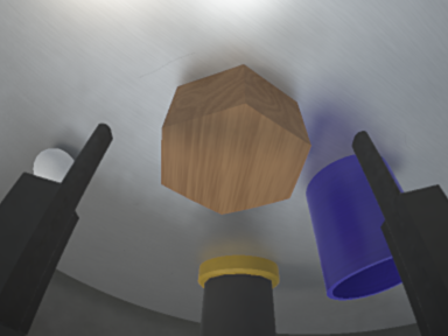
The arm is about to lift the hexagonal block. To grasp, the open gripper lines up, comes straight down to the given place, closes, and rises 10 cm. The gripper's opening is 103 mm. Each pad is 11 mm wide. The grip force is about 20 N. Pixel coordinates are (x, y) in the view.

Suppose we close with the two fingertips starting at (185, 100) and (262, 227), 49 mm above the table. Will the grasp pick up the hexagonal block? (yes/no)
no
